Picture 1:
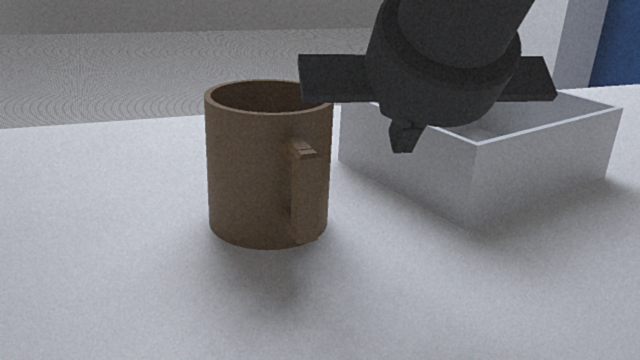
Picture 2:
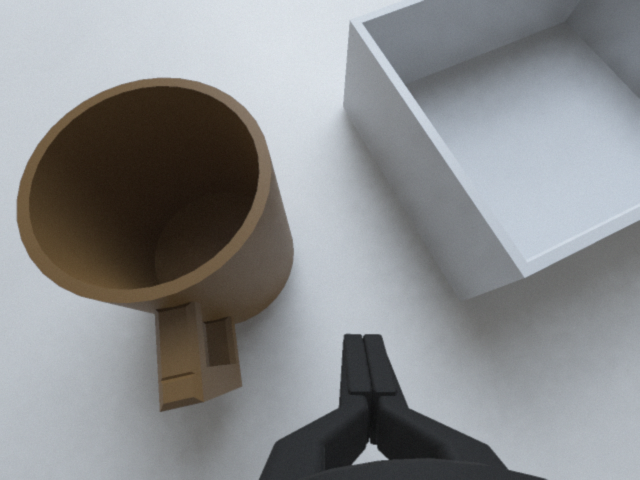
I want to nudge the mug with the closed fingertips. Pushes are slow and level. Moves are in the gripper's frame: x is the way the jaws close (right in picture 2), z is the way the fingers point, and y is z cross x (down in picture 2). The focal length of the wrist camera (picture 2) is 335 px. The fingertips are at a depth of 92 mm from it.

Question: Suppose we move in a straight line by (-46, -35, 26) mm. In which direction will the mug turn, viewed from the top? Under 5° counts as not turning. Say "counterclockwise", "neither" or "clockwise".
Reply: counterclockwise
